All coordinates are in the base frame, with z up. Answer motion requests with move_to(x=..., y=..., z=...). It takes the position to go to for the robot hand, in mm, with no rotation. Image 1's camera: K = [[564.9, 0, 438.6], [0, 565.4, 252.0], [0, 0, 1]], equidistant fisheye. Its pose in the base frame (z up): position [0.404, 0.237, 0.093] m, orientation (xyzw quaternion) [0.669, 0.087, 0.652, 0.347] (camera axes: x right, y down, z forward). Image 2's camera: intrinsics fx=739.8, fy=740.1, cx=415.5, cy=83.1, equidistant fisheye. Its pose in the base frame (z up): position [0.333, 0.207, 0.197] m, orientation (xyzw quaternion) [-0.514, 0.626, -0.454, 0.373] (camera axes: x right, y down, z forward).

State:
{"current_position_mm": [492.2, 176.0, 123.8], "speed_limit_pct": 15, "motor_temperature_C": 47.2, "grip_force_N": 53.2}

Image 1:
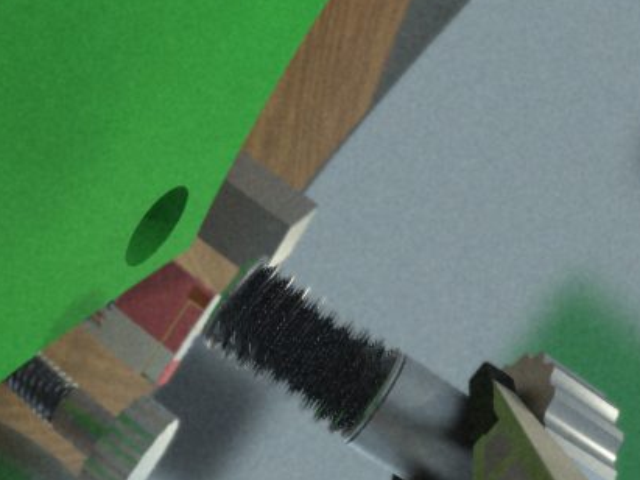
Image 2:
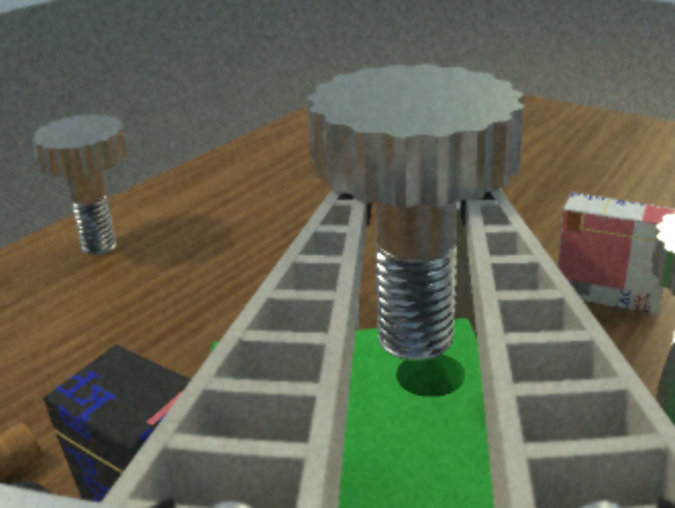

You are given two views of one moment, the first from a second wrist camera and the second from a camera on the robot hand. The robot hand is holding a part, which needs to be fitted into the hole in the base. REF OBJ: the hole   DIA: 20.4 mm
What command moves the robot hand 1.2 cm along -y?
move_to(x=492.2, y=164.0, z=123.8)
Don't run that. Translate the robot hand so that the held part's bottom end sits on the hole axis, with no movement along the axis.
move_to(x=505.1, y=169.0, z=123.8)
